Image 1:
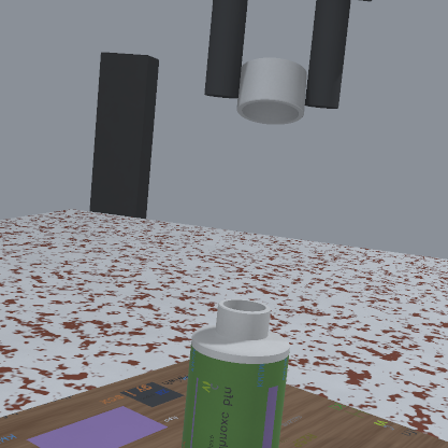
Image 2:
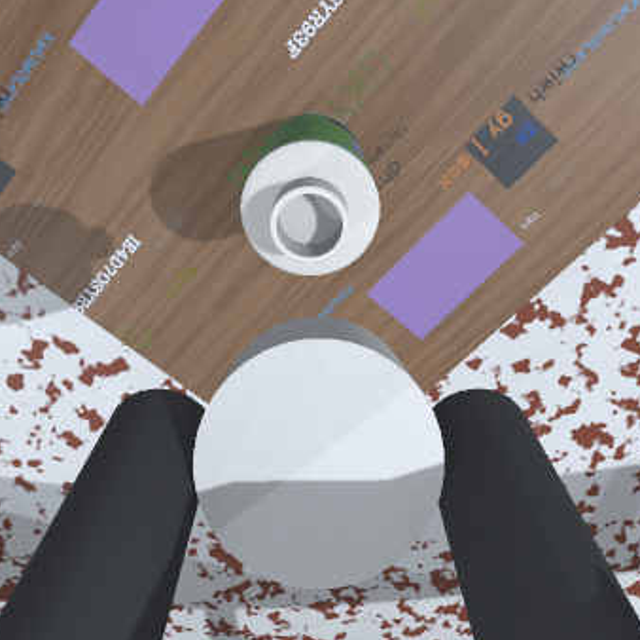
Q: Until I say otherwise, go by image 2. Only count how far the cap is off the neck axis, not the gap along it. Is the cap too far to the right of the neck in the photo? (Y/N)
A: Y

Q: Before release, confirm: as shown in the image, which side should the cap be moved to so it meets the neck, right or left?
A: Left

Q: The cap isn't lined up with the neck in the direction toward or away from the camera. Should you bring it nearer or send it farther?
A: Nearer

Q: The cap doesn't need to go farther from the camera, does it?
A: No, it doesn't.

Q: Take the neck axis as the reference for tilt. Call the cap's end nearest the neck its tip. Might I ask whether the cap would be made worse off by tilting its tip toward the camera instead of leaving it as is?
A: No

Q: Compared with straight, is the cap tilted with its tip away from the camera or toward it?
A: It's tilted with its tip away from the camera.
